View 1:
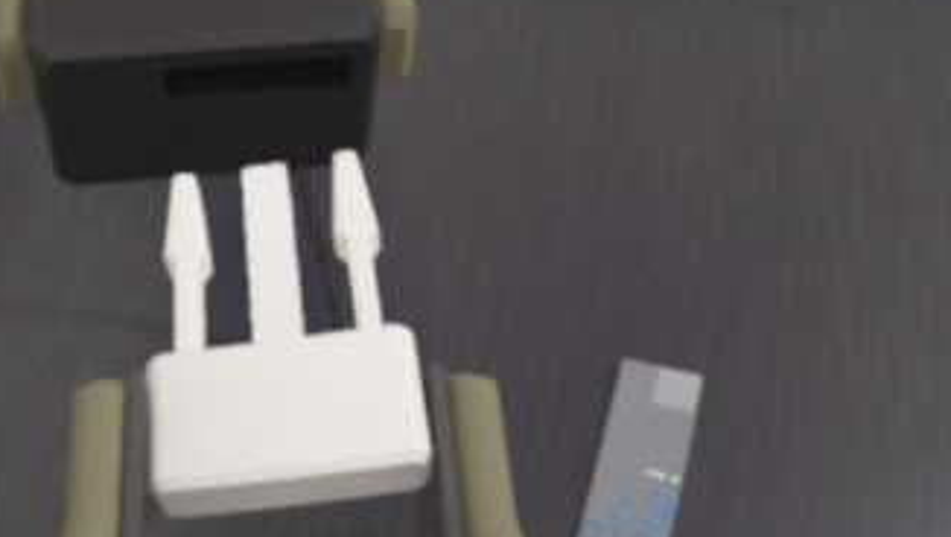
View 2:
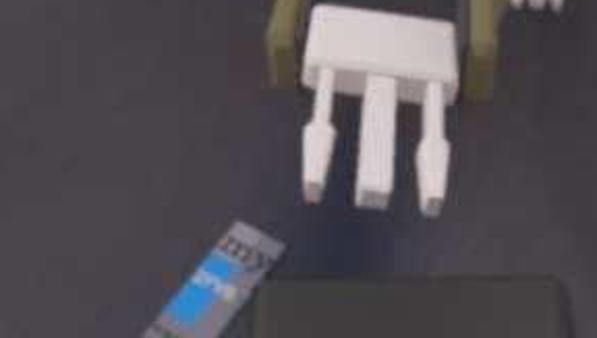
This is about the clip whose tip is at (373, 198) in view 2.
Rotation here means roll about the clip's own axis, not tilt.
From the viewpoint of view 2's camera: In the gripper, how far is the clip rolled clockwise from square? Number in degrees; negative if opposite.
9
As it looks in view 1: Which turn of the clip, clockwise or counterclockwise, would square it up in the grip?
clockwise
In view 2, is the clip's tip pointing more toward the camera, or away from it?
toward
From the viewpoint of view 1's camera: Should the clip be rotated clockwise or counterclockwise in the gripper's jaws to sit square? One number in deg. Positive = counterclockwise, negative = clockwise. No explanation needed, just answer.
-9
